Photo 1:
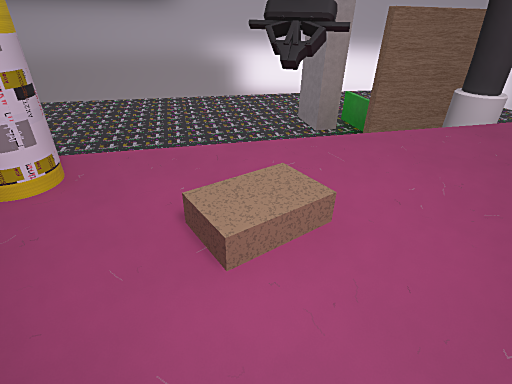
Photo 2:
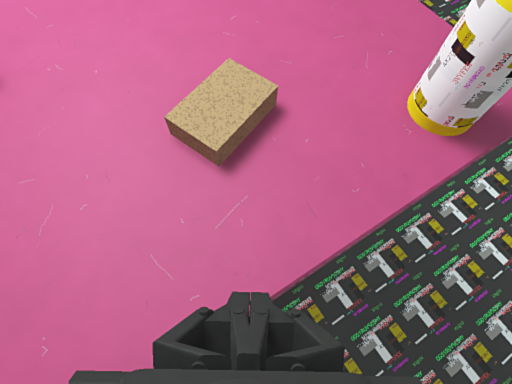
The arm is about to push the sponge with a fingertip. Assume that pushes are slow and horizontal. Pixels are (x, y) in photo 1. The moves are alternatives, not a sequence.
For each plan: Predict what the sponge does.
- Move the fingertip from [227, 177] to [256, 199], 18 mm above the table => It slides along with almost no turn.
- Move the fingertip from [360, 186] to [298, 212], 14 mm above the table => It slides, and turns clockwise by about 15° (seen from above).
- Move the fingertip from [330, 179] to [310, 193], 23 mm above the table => It slides, and turns clockwise by about 10° (seen from above).
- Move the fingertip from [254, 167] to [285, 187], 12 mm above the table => It slides, and turns clockwise by about 20° (seen from above).
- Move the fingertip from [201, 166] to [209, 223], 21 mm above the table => It slides, and turns counterclockwise by about 40° (seen from above).
